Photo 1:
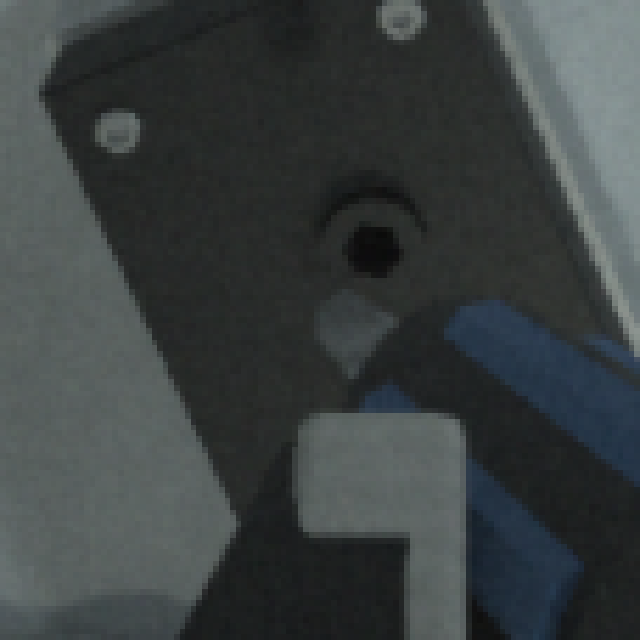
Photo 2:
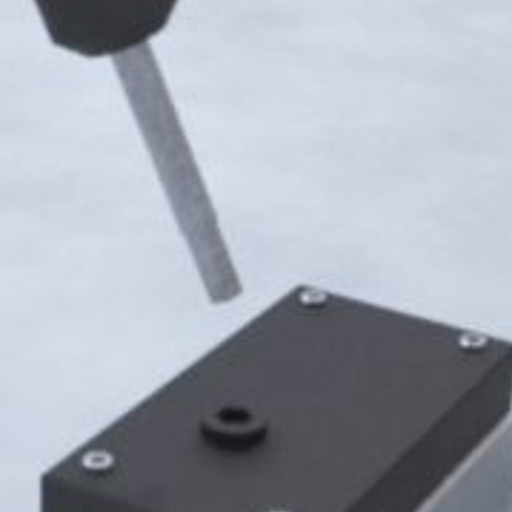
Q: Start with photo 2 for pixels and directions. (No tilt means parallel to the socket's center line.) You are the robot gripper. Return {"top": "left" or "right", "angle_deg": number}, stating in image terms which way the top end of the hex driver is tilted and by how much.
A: {"top": "left", "angle_deg": 23}

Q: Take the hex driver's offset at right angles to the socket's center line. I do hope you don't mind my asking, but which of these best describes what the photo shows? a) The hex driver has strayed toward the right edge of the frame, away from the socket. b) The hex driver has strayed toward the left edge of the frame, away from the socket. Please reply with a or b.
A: b

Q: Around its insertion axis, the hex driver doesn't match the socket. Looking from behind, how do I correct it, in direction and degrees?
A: Counter-clockwise by 23°

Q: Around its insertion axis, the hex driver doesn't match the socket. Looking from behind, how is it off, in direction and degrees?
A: Clockwise by 23°

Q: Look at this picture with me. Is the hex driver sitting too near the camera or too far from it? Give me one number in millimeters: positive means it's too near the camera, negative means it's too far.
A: +3.4 mm
